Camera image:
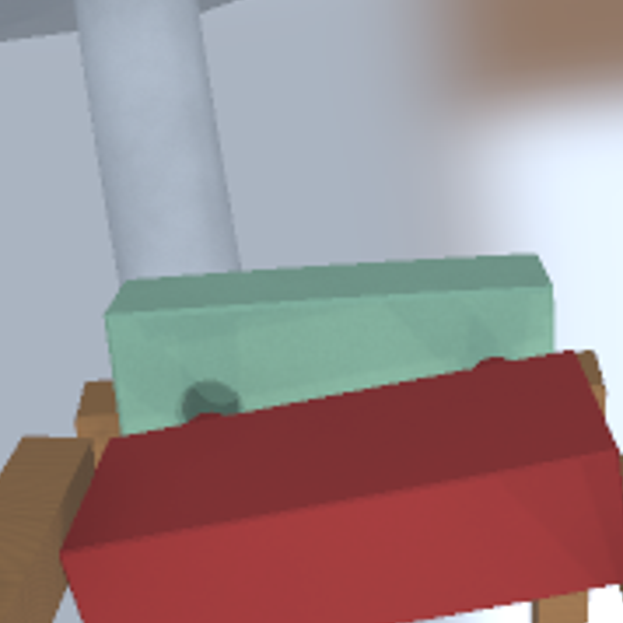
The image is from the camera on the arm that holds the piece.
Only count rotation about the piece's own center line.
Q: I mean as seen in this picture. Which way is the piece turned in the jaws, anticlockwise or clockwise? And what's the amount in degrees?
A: anticlockwise, 14°
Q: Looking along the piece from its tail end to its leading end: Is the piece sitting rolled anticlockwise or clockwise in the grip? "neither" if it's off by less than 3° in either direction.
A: anticlockwise
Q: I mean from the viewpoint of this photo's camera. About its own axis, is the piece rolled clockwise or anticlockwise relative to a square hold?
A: anticlockwise
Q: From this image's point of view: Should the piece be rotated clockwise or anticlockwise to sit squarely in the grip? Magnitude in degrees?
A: clockwise, 14°
